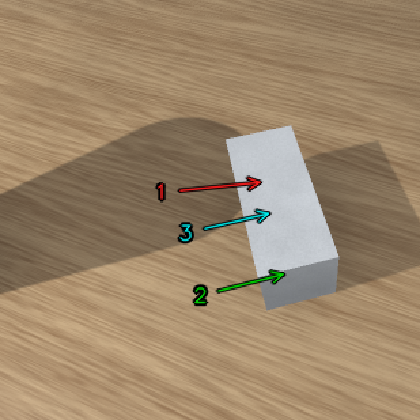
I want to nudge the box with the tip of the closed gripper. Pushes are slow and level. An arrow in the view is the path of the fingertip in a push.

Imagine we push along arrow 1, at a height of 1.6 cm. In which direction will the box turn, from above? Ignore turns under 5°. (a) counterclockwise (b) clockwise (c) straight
b

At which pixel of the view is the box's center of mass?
(279, 214)

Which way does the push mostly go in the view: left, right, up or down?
right

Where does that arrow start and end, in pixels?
From (179, 190) to (259, 182)
